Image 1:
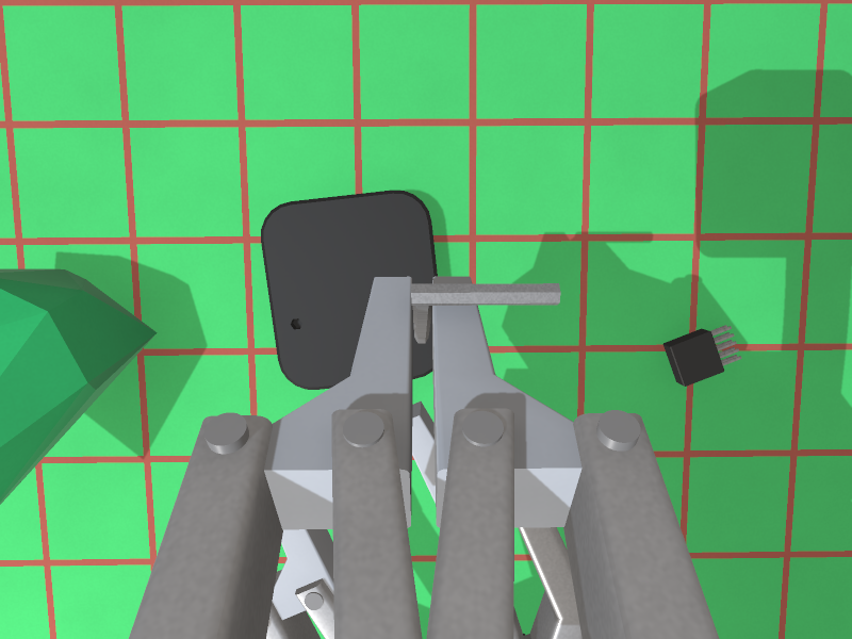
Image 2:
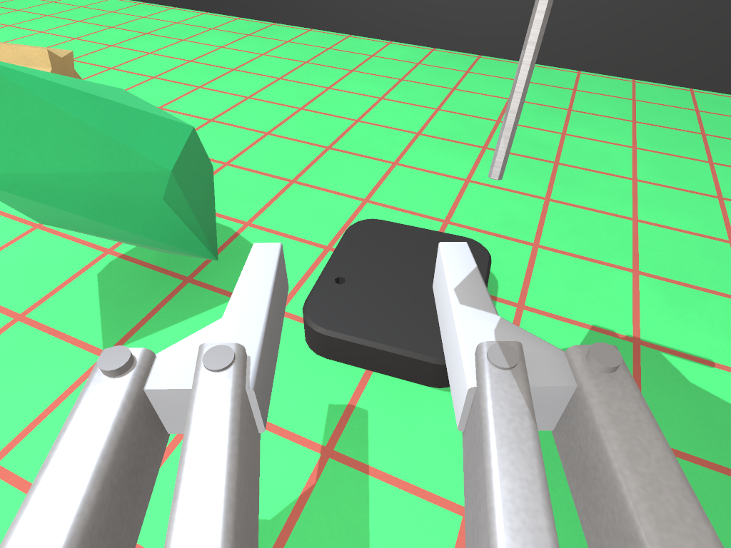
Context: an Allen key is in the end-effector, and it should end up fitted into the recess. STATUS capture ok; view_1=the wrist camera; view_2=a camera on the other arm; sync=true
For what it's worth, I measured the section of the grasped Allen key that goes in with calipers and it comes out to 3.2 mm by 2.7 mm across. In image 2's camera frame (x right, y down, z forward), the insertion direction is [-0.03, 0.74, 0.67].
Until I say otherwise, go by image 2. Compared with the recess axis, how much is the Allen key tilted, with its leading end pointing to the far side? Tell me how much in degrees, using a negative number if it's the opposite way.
-14
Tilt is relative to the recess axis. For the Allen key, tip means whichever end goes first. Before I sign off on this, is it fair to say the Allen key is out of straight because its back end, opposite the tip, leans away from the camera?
Yes
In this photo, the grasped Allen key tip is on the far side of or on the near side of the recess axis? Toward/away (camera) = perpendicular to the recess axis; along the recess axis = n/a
near side
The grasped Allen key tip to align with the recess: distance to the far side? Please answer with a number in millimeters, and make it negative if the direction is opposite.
7.9
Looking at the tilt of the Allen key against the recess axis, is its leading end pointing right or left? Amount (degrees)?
left, 4 degrees
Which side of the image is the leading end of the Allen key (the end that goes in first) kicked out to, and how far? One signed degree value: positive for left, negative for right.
4°
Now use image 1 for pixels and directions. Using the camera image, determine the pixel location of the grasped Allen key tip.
[421, 337]
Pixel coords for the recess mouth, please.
[296, 324]
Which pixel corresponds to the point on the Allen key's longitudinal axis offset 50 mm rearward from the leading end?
[422, 299]
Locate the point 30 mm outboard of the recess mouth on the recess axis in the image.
[271, 339]
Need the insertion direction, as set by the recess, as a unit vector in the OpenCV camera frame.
[-0.01, -0.12, 0.99]
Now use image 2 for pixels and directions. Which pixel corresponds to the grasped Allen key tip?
[494, 178]
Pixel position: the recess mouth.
[340, 280]
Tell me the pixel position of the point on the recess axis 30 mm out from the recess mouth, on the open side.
[339, 196]
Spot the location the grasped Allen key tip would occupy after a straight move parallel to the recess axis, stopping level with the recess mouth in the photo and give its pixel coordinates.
[461, 313]
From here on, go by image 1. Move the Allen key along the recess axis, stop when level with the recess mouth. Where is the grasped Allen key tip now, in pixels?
[421, 315]
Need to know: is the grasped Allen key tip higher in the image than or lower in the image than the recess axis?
higher
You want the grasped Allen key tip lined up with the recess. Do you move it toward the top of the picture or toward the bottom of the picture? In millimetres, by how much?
down, 2.6 mm
